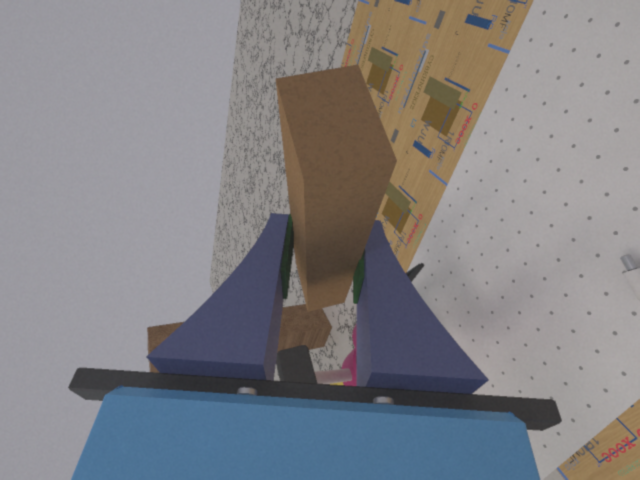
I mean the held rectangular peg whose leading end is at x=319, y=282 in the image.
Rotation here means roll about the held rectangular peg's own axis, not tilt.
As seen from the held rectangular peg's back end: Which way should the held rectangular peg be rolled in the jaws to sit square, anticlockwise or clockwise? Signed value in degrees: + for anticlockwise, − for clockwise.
-18

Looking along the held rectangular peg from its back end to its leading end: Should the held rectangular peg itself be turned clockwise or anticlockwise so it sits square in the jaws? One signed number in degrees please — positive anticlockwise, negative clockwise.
-18
